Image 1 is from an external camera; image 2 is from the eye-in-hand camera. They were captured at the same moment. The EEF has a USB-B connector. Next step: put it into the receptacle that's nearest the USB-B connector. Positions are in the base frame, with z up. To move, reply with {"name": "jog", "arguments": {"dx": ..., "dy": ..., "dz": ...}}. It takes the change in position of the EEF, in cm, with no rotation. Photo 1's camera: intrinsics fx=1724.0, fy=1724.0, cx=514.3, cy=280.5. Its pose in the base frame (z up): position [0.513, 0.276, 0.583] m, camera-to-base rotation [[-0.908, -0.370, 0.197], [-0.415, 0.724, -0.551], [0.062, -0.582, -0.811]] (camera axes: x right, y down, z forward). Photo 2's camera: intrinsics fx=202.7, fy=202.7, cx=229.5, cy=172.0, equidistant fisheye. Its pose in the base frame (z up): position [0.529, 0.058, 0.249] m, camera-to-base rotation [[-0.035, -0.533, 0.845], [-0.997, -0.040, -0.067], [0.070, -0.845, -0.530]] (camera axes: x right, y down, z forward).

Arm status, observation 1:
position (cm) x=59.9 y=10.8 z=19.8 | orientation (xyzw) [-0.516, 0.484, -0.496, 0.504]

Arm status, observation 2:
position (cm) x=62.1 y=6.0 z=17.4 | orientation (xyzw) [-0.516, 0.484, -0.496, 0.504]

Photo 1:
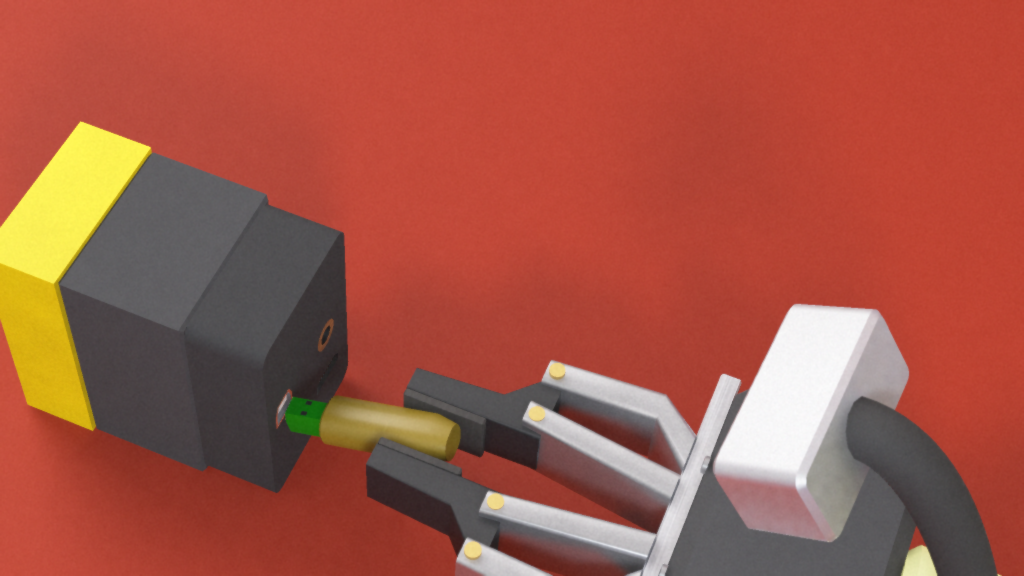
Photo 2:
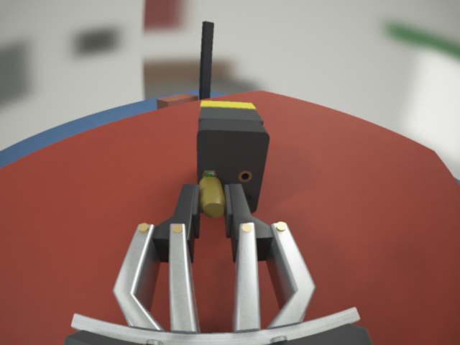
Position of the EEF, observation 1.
x=59.9 y=10.8 z=19.8

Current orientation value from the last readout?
[-0.516, 0.484, -0.496, 0.504]
